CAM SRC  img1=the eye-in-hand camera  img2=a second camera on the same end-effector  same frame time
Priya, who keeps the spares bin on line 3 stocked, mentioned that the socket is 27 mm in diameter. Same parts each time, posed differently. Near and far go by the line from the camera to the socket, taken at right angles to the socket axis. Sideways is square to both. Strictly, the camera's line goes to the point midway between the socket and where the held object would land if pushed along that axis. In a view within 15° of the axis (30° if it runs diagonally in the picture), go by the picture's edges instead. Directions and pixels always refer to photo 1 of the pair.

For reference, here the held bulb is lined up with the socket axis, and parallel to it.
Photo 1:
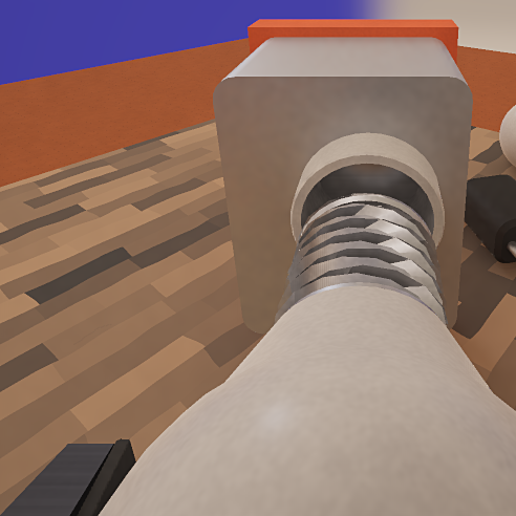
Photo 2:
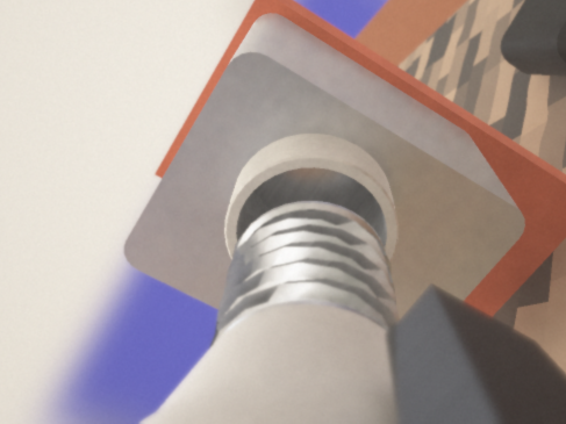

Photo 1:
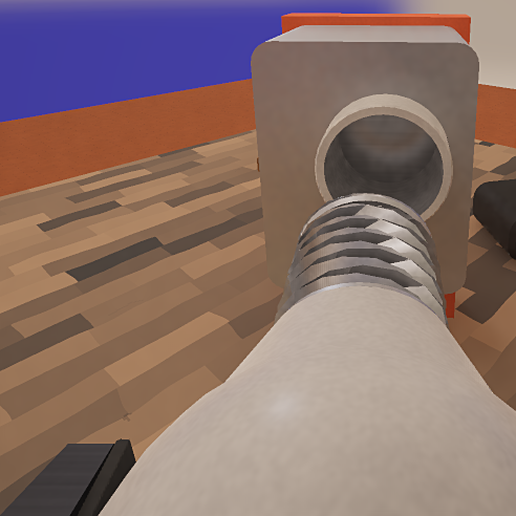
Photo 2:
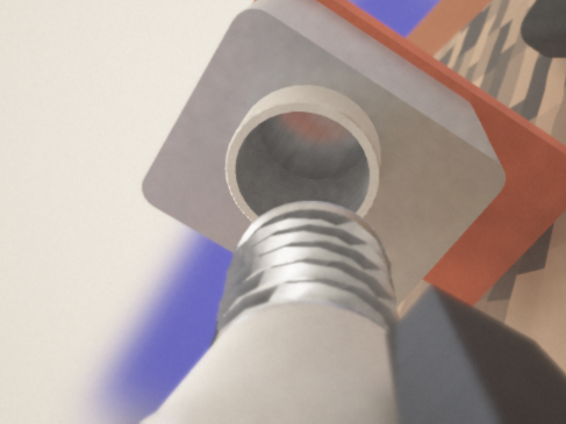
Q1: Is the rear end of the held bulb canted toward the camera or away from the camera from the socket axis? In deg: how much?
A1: Away, 4.0 degrees
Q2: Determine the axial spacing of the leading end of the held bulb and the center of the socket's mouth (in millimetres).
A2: 23.2 mm

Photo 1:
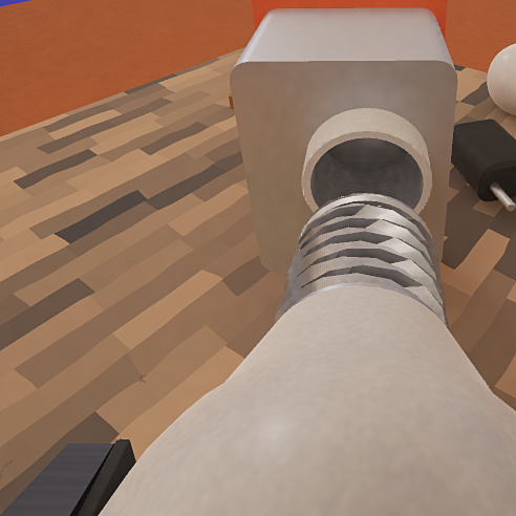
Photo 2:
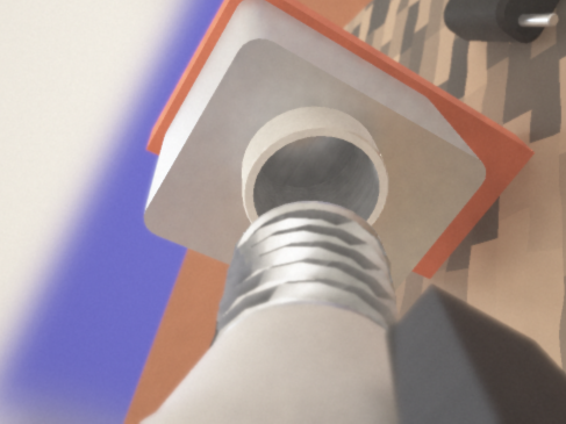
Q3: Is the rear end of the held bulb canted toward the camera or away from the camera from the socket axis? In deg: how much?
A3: Toward, 8.6 degrees
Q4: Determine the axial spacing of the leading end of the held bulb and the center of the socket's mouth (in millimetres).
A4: 27.7 mm

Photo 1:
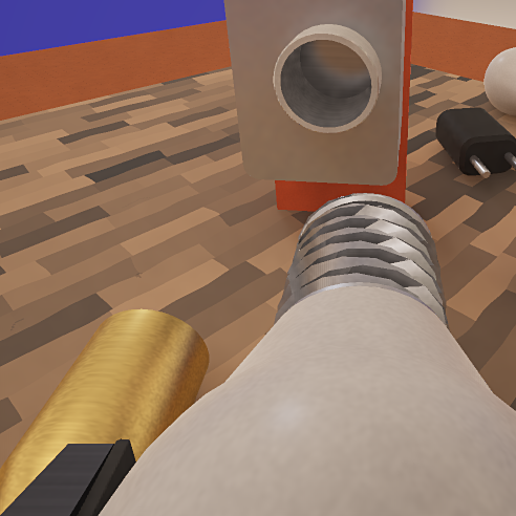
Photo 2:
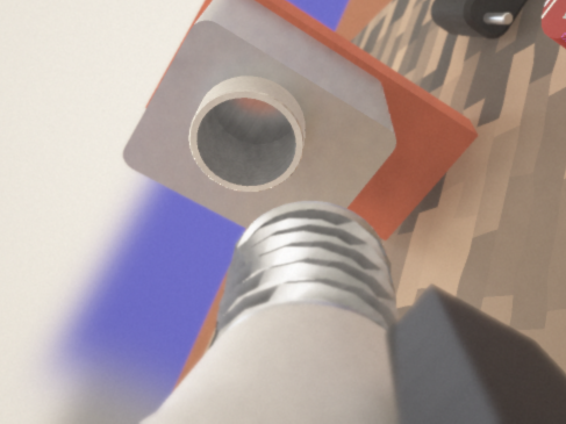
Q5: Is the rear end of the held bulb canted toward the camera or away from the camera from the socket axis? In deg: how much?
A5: Toward, 3.6 degrees
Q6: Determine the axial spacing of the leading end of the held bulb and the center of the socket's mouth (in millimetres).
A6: 62.6 mm

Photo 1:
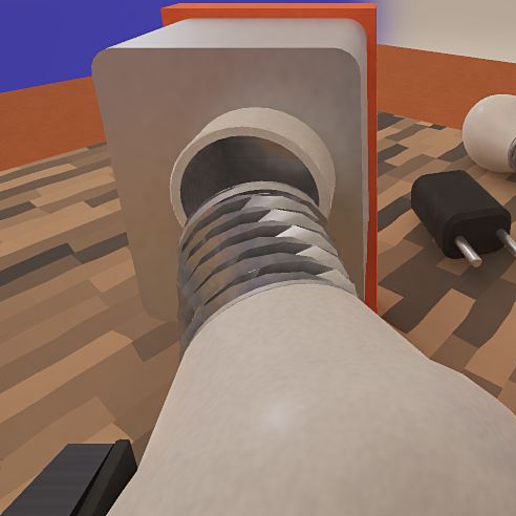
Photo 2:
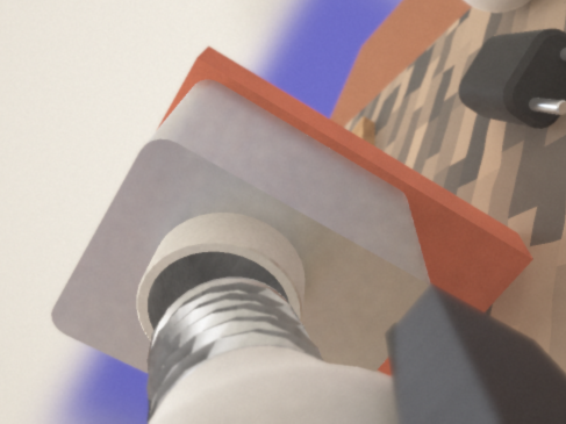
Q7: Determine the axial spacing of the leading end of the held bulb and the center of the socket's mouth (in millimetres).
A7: 10.7 mm

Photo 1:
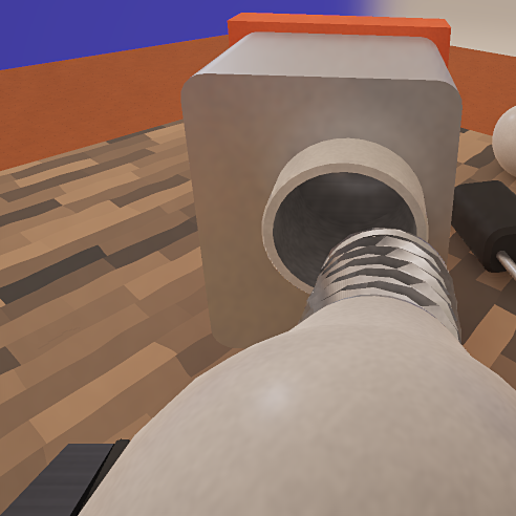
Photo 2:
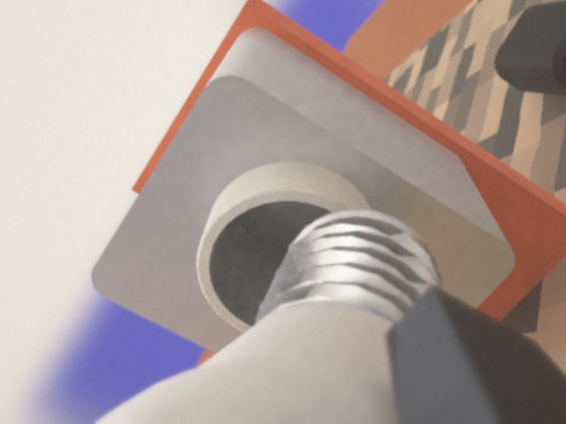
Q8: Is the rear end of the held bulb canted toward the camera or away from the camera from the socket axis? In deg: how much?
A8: Toward, 10.8 degrees
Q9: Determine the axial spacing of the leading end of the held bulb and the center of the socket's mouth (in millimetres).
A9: 3.0 mm
